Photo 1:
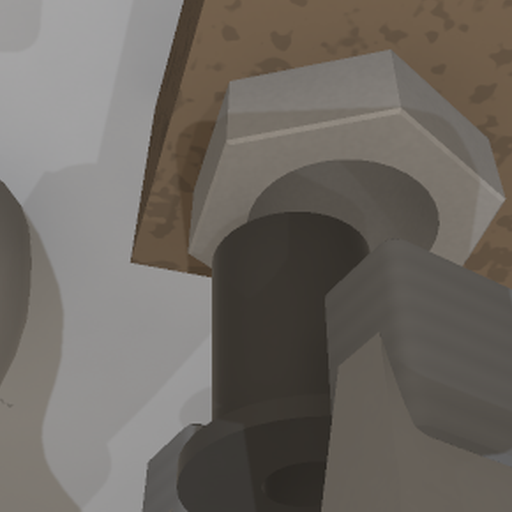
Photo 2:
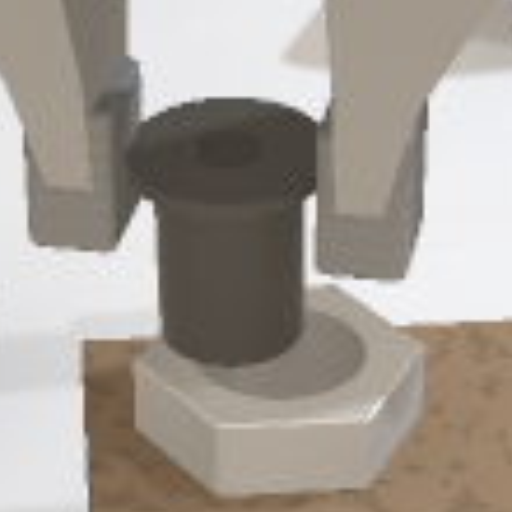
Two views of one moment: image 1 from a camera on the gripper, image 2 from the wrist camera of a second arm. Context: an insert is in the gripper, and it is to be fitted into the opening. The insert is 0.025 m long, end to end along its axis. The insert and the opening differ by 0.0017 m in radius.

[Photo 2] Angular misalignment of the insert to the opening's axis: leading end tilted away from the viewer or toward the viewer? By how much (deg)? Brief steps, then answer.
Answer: Leading end at (232,323)
20 mm back along its center line: (229,186)
If it were straight, that would be at (231,181)
The difference has a component of 4.9 px toward the viewer
At about 4.02 px/mm, that's 4.9 / 4.02 = 1.2 mm
Its tail end leans asin(1.2 / 20) = 3° that way, so its leading end points away from the viewer
Answer: away, 3°
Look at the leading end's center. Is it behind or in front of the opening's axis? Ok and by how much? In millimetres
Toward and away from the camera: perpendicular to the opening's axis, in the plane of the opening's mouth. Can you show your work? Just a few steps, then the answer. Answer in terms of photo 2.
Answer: Photo 2: leading end at (232,323), opening at (279,351)
Photo 1: leading end at (291,264), opening at (342,229)
Let g be the gap along the axis, d the offset away from photo 2's camera, and s the offset to the right in photo 2
s ≈ -5.9 mm
In photo 2 it looks 3.4 mm out along the axis: 0.84 g + 0.54 d + 0.01 s = 3.4
In photo 1 it looks -6.1 mm across the axis (right is positive): -0.89 d + 0.46 s = -6.1
Solving: g = 1.7 mm, d = 3.8 mm
Answer: behind, 3.8 mm
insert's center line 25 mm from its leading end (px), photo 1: (310,483)
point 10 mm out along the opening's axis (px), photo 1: (348,302)
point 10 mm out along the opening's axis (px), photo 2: (280,281)
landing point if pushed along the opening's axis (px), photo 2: (232,334)
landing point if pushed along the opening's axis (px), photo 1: (291,253)
